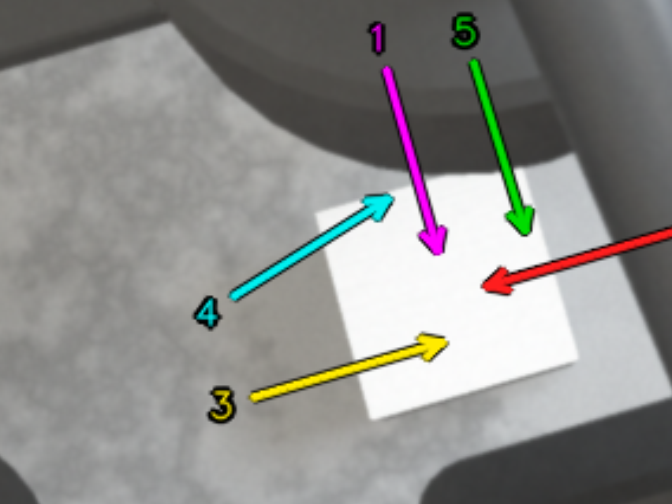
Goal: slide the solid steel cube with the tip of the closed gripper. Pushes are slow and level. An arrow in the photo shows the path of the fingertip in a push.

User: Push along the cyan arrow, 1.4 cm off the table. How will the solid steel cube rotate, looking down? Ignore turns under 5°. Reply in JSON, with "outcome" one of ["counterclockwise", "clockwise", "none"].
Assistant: {"outcome": "clockwise"}
